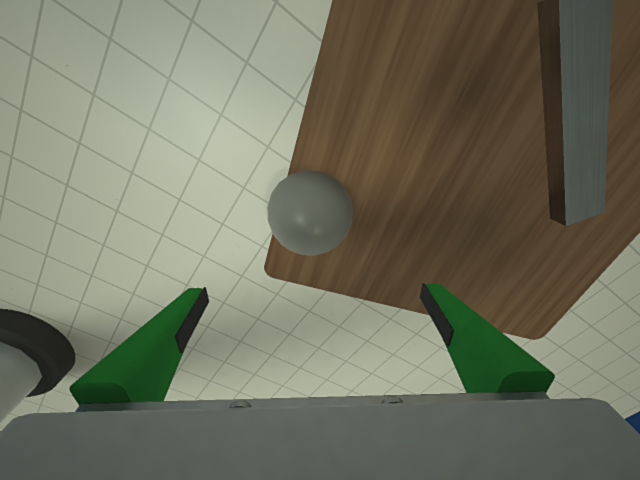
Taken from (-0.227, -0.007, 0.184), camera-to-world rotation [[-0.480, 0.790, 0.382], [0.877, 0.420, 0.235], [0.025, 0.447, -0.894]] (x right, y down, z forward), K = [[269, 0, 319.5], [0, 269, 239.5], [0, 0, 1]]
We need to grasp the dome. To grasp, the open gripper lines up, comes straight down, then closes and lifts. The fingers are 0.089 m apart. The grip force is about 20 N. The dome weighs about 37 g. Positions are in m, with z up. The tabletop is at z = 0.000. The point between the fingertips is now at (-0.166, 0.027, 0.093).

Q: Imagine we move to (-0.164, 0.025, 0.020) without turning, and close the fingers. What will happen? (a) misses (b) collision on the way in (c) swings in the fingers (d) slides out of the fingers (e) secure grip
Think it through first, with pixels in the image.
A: Open fingertips: (244, 225) and (378, 223)
Their height above the table: 0.020 m
Way in: clear.
The fingers overlap it by 0.011 m from their tips.
They meet a corner or a slope.
That's too steep for friction to hold.
Answer: d
